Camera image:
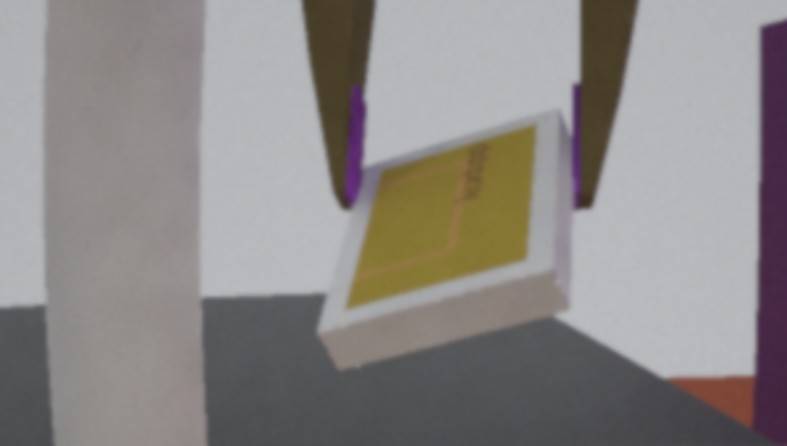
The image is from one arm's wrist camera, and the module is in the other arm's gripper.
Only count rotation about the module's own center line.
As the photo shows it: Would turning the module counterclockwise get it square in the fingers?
no

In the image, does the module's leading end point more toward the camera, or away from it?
toward

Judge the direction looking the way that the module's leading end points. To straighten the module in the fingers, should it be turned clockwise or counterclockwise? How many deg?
18° counterclockwise

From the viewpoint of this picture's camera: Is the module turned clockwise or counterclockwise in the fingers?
counterclockwise

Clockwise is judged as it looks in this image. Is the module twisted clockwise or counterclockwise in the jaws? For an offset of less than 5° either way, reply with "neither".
counterclockwise
